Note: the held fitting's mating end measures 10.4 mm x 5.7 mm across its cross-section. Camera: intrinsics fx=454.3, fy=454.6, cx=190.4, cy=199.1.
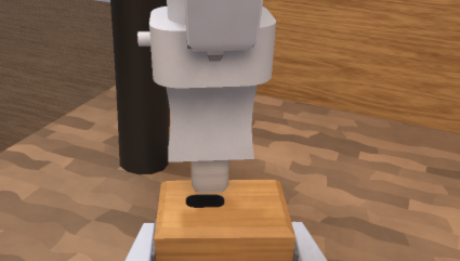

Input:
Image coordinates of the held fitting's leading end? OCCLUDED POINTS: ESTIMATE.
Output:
[209, 188]
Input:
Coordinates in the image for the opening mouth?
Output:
[205, 200]
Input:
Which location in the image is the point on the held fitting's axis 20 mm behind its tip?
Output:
[210, 123]
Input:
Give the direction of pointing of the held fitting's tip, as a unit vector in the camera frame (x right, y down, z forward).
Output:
[0.02, 0.82, 0.57]
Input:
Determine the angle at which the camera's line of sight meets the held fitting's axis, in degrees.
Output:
57
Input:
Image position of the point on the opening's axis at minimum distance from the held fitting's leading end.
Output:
[205, 185]
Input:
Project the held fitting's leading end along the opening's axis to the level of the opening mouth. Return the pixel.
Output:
[209, 203]
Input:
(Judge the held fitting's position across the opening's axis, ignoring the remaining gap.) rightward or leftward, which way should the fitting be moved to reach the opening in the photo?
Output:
leftward
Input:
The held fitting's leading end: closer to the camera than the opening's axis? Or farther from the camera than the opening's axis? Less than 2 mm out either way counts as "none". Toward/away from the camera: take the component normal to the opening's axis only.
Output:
none
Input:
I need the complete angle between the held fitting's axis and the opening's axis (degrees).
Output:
0
